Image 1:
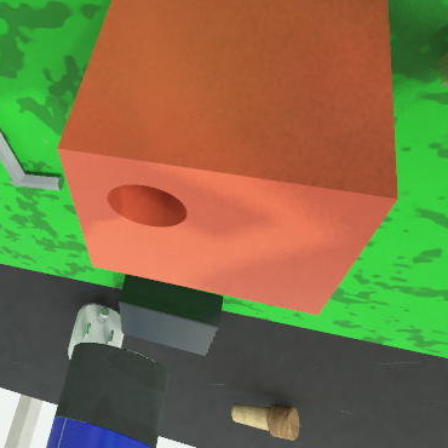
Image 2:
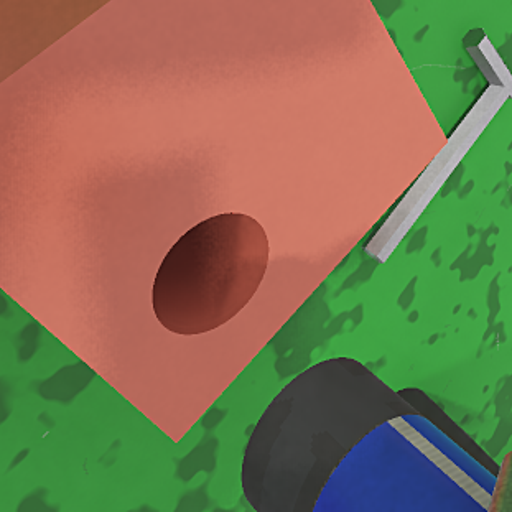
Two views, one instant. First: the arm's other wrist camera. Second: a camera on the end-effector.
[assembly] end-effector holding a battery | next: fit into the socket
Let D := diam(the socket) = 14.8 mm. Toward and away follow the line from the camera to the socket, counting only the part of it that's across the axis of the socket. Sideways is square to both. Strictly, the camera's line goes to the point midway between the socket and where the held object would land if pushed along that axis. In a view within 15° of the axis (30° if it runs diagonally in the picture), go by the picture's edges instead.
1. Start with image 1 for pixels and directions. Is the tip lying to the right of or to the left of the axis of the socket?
Right
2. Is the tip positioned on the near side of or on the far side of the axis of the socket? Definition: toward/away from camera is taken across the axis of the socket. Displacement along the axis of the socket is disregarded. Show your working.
Image 1: tip at (121, 359), socket at (146, 206)
Image 2: tip at (309, 431), socket at (213, 273)
Let g be the gap along the axis, d the offset away from image 1's camera, and s the offset to the right in image 1
s ≈ 1.7 mm
In image 1 it looks 22.6 mm out along the axis: 0.88 g + 0.48 d = 22.6
In image 2 it looks 4.4 mm across the axis (down is positive): -0.98 d - 0.22 s = 4.4
Solving: g = 28.3 mm, d = -4.9 mm
So: Near side
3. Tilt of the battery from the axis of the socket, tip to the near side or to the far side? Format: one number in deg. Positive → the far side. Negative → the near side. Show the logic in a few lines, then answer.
Tip at (121, 359)
10 mm back along its center line: (104, 432)
If it were straight, that would be at (104, 432)
The difference has a component of 0.0 px to the far side
At about 0.8 px/mm, that's 0.0 / 0.8 = 0.0 mm
Its tail end leans asin(0.0 / 10) = 0° that way
So: 0
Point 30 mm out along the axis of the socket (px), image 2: (364, 409)
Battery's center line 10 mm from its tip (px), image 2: (374, 496)
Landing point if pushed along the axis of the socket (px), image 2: (171, 293)
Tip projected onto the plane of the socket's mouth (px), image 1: (158, 196)
